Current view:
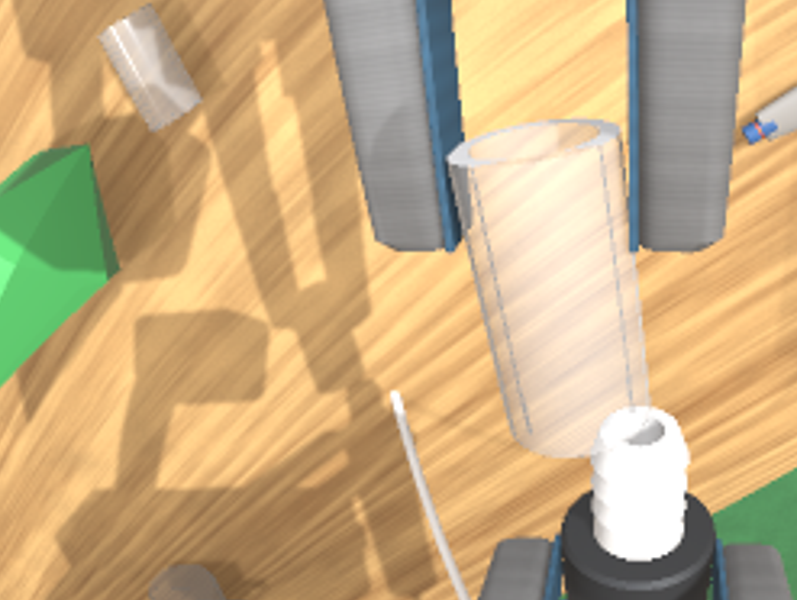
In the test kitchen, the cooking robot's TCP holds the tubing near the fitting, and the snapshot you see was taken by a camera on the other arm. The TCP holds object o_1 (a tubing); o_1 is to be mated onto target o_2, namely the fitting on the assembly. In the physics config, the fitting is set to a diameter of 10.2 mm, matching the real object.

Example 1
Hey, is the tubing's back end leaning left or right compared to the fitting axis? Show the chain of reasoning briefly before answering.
Leading end at (579, 414)
20 mm back along its center line: (546, 222)
If it were straight, that would be at (570, 221)
The difference has a component of 23.3 px left
At about 12.1 px/mm, that's 23.3 / 12.1 = 1.9 mm
Its back end leans asin(1.9 / 20) = 5° that way, so its leading end points right
So: left

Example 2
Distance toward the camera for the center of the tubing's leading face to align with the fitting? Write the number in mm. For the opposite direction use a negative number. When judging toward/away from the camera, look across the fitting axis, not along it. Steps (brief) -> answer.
Leading end at (579, 414), fitting at (639, 429)
Gap along the axis ≈ 2.1 mm
Pushed straight on, it lands at (580, 432)
Its miss has a component of 1.1 px toward the camera
Scale that way ≈ 6.19 px/mm
Offset = 1.1 / 6.19 = 0.2 mm
So: -0.2
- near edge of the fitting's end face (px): (641, 455)
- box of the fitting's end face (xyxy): [600, 406, 679, 455]
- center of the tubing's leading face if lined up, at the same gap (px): (640, 412)
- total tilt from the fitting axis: 6°
